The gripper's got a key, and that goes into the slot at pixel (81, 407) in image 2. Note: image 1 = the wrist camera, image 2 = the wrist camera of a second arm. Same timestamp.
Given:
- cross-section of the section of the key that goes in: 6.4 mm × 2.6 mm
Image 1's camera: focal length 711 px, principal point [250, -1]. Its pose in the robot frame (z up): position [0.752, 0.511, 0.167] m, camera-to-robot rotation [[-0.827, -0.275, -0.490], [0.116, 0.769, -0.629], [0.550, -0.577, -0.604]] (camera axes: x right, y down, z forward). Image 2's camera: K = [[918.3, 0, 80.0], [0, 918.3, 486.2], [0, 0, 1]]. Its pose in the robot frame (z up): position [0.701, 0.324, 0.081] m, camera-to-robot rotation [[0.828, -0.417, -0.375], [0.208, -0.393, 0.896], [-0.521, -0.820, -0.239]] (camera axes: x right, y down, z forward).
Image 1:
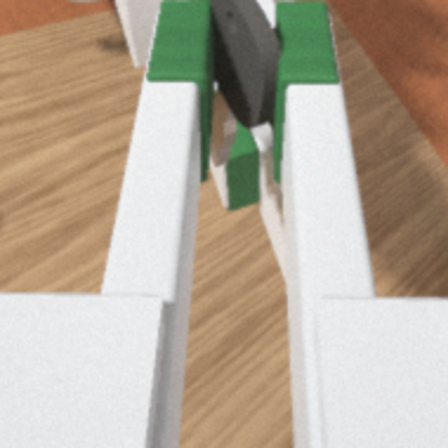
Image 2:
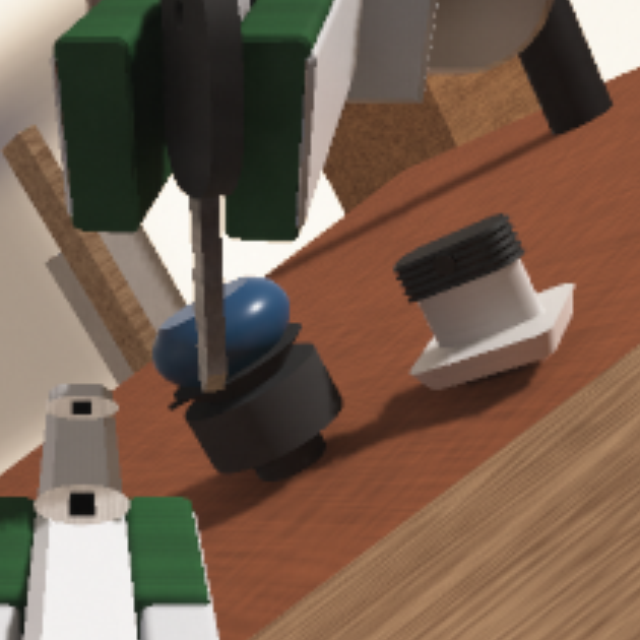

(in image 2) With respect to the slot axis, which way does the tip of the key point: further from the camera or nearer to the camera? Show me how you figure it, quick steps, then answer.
If it were straight, the key would be seen about 73° from end-on
It's seen about 70° from end-on
Its rear end leans 73 - 70 = 3° nearer to the camera, so its tip points further from the camera
Answer: further
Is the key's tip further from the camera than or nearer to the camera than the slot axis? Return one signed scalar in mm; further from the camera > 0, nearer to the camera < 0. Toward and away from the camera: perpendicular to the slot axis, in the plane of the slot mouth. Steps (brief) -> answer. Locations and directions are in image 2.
Image 2: tip at [212, 388], slot at [81, 407]
Image 1: tip at [218, 162], slot at [340, 282]
Let g be the gap along the axis, d the offset away from image 2's camera, and s the offset to the right in image 2
s ≈ 19.3 mm
In image 2 it looks 2.5 mm out along the axis: 0.95 g + 0.32 d - 0.02 s = 2.5
In image 1 it looks 11.5 mm out along the axis: 0.33 g - 0.73 d - 0.6 s = 11.5
Solving: g = 11.9 mm, d = -26.2 mm
Answer: -26.2
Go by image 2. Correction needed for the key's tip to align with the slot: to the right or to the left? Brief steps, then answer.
Tip at [212, 388], slot at [81, 407]
Gap along the axis ≈ 12.0 mm
Pushed straight in, it lands at [207, 471]
Its miss has a component of 126.0 px to the right
Scale that way ≈ 6.53 px/mm
Offset = 126.0 / 6.53 = 19.3 mm
Answer: left
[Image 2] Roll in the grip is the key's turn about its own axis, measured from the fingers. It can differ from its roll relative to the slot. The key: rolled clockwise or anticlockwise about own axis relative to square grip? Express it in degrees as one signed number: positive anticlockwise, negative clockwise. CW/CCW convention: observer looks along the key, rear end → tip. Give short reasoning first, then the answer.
Across its tip, its midline runs from [202, 390] to [221, 387]
Square in the fingers, that would run from [202, 388] to [221, 389]
So it's rolled about 27° anticlockwise
Answer: 27
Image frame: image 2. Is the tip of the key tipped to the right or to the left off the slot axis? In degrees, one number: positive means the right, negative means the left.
6
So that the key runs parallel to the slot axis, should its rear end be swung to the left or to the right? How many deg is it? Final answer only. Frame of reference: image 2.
right, 6°
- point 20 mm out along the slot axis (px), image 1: [354, 246]
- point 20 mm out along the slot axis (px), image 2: [81, 287]
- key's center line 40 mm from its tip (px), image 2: [196, 63]
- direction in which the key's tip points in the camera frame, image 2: [0.11, 0.90, 0.43]
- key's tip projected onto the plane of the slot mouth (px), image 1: [219, 186]
